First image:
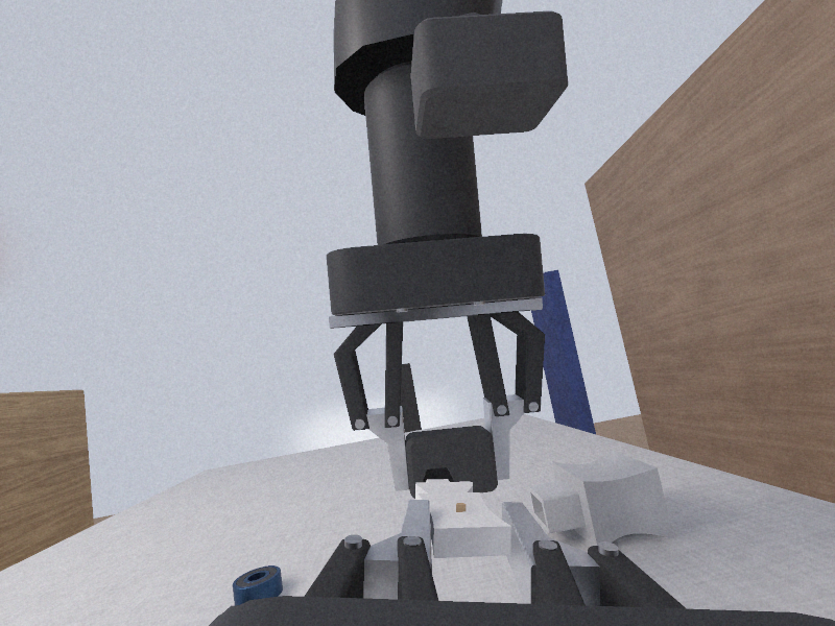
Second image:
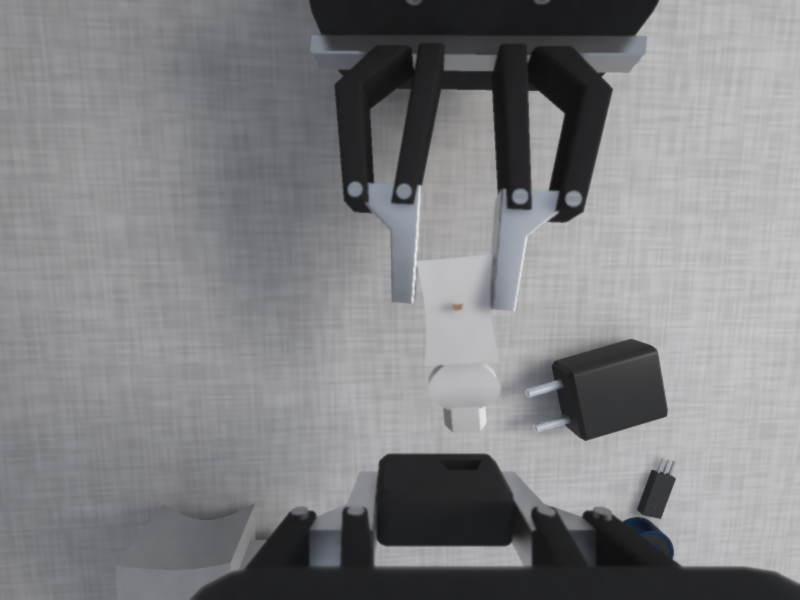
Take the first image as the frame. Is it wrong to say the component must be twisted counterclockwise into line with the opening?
No
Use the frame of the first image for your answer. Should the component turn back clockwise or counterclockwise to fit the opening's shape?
counterclockwise
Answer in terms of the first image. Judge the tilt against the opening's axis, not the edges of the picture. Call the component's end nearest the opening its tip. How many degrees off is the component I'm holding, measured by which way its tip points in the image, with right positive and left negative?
-5°
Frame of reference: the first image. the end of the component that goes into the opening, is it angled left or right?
left
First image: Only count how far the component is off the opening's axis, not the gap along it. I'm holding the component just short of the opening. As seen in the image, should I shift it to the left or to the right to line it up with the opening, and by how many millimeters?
To the right, 1.7 mm
